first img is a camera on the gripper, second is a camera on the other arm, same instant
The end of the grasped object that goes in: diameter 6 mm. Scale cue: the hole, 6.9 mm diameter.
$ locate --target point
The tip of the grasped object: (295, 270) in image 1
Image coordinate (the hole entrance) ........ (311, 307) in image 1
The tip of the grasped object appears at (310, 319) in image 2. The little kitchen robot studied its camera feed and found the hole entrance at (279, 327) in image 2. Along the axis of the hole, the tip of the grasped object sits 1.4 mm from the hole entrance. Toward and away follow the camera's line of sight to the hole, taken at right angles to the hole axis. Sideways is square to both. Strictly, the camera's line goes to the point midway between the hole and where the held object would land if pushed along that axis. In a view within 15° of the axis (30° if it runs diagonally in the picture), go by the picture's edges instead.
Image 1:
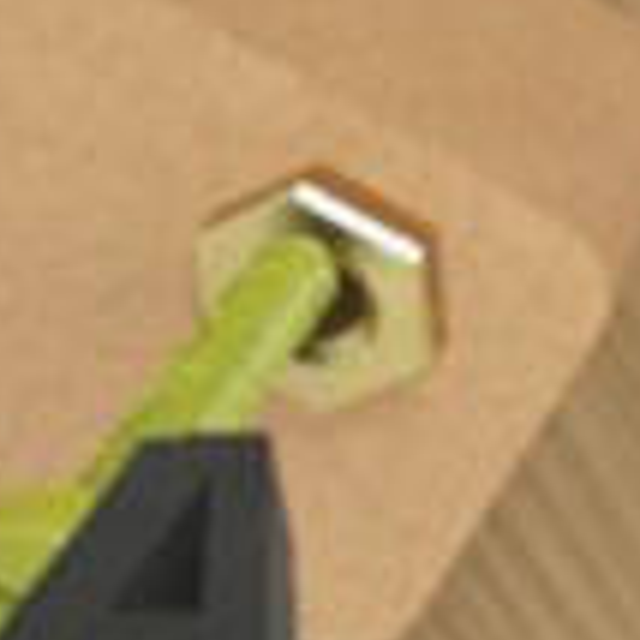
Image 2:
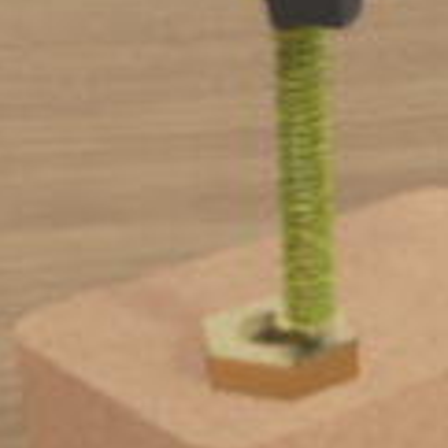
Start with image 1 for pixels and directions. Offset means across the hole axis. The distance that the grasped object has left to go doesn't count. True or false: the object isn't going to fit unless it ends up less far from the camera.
False
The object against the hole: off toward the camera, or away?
toward the camera
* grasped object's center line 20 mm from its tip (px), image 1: (186, 417)
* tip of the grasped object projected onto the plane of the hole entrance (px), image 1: (302, 261)
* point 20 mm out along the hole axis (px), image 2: (271, 154)
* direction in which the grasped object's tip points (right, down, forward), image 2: [0.04, 0.89, 0.45]
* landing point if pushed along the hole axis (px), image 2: (310, 330)
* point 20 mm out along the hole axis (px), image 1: (205, 455)
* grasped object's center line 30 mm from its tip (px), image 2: (299, 50)
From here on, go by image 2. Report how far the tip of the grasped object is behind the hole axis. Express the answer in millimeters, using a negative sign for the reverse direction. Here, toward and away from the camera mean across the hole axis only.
-1.2
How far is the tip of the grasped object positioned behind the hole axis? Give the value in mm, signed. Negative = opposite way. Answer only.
-1.2
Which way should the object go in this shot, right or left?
It should go left.
